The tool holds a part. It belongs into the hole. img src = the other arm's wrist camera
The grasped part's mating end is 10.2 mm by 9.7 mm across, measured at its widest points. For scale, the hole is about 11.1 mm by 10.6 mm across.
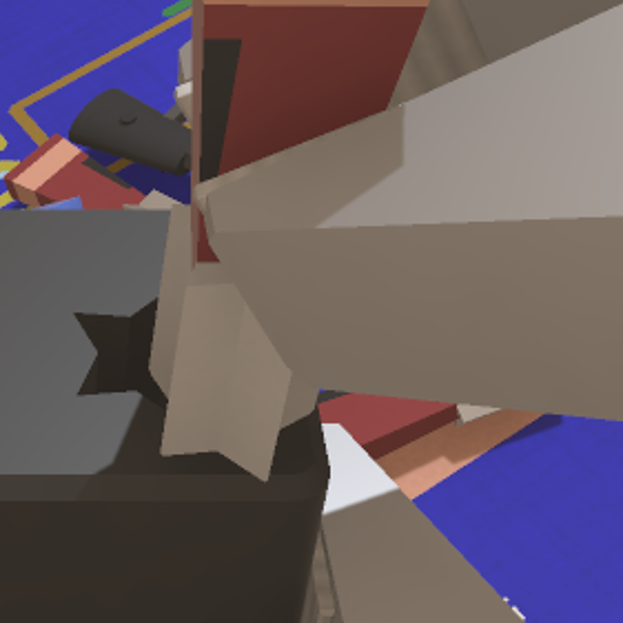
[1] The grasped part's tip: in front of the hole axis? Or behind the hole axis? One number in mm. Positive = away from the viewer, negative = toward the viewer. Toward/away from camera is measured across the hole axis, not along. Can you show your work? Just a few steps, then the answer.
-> Tip at (225, 414), hole at (148, 352)
Gap along the axis ≈ 0.9 mm
Pushed straight in, it lands at (223, 423)
Its miss has a component of 60.3 px toward the viewer
Scale that way ≈ 12.61 px/mm
Offset = 60.3 / 12.61 = 4.8 mm
Final answer: -4.8
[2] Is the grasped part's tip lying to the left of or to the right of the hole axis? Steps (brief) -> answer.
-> Tip at (225, 414), hole at (148, 352)
Gap along the axis ≈ 0.9 mm
Pushed straight in, it lands at (223, 423)
Its miss has a component of 82.4 px to the right
Scale that way ≈ 16.23 px/mm
Offset = 82.4 / 16.23 = 5.1 mm
Final answer: Right
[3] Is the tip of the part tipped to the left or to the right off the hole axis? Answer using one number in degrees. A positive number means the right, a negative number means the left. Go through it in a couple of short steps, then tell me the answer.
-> Tip at (225, 414)
30 mm back along its center line: (300, 17)
If it were straight, that would be at (277, 17)
The difference has a component of 23.7 px to the right
At about 20.75 px/mm, that's 23.7 / 20.75 = 1.1 mm
Its back end leans asin(1.1 / 30) = 2° that way, so its tip points to the left
Final answer: -2
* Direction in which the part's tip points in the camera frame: [-0.04, 0.80, 0.60]
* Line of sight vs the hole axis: 41°
